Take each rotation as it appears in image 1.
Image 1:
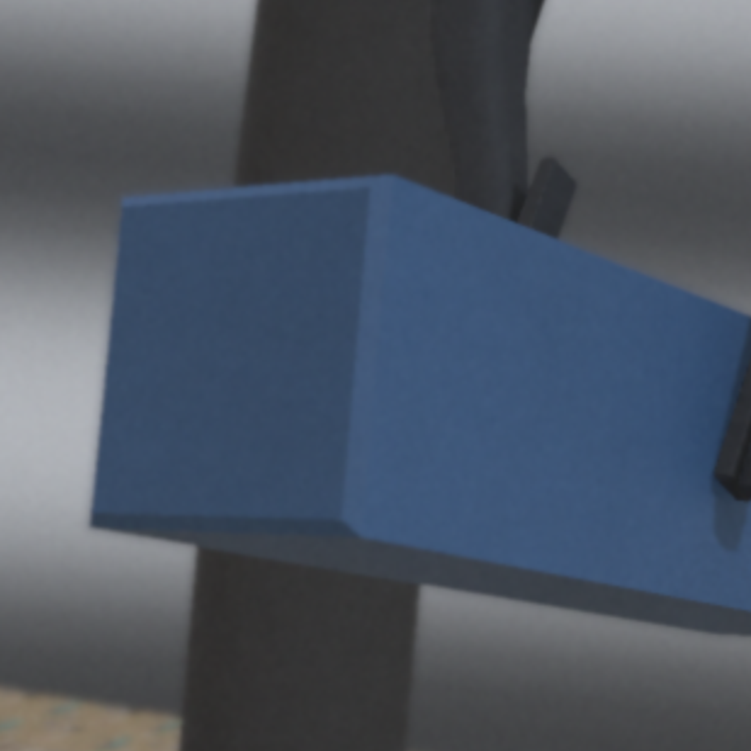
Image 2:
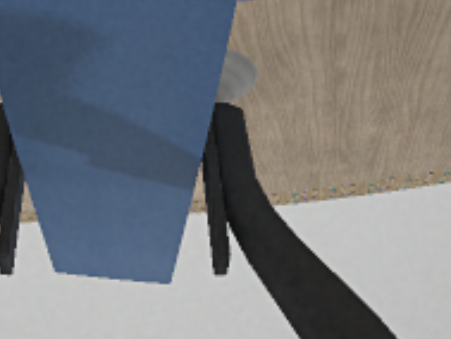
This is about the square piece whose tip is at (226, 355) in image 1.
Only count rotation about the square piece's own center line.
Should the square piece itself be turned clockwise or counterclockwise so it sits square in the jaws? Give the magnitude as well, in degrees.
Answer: Clockwise, 6°

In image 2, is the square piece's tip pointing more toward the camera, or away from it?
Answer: Away
